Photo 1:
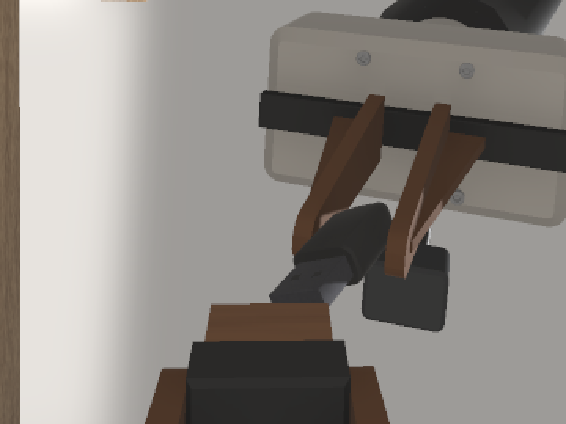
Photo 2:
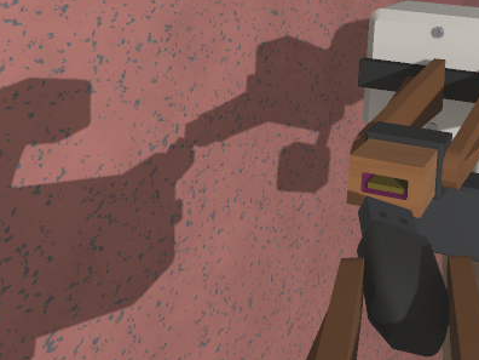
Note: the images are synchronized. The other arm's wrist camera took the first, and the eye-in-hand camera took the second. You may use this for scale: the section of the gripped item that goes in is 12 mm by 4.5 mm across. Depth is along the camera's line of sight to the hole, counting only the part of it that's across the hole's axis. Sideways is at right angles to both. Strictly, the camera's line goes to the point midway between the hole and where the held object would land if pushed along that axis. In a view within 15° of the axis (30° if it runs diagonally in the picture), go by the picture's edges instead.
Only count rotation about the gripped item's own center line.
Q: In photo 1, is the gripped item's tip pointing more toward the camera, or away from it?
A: Toward
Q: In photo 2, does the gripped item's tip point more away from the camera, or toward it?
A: Away
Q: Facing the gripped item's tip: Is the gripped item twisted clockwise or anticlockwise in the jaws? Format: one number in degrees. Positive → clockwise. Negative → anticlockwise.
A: -27.0
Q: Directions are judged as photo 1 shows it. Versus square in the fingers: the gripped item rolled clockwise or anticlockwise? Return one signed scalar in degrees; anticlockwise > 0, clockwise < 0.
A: 27.0
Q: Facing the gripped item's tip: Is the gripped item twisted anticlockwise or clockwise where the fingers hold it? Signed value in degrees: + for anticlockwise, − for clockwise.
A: 27.0
